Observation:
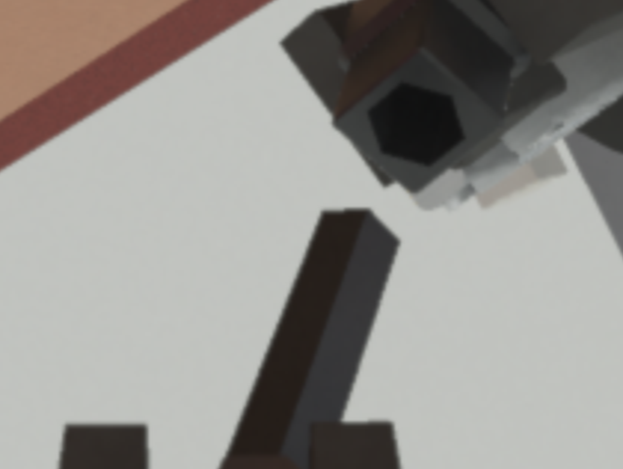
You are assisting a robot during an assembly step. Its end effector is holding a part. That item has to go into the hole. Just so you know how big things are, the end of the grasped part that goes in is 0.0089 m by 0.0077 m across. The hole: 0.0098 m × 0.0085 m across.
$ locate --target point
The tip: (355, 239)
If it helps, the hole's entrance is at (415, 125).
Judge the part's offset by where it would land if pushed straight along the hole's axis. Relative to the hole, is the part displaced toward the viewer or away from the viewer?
Away from the viewer

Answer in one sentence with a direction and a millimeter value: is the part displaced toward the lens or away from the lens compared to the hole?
It is displaced 5 mm away from the lens.

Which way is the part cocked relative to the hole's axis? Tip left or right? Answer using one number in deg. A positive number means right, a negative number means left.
3

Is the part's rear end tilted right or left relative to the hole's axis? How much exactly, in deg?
Left, 3 degrees

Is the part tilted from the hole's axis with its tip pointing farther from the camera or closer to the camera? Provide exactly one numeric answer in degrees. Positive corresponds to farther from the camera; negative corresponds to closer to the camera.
-1

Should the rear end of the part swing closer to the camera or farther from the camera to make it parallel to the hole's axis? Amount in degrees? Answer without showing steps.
Closer, 1 degree

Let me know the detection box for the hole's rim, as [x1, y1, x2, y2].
[368, 83, 463, 165]

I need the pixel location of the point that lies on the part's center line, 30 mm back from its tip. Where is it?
(275, 462)

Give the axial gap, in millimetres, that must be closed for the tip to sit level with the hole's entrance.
13 mm

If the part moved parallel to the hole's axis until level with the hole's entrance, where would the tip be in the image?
(376, 161)

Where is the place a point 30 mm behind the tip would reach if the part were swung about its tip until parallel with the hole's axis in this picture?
(294, 462)
